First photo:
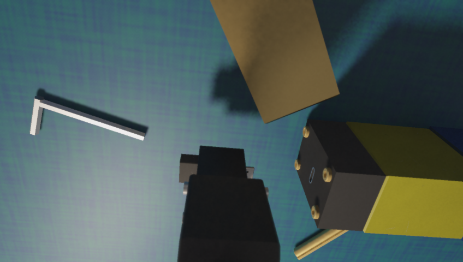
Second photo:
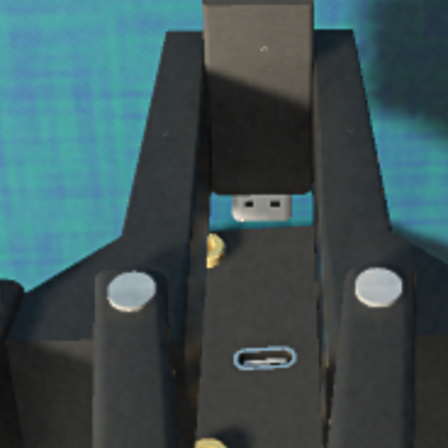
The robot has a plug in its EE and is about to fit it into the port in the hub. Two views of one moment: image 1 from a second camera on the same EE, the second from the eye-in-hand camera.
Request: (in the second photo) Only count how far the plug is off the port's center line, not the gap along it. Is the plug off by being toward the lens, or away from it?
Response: Toward the lens, 2 mm.

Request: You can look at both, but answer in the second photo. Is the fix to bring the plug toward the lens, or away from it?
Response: Away from the lens, 2 mm.
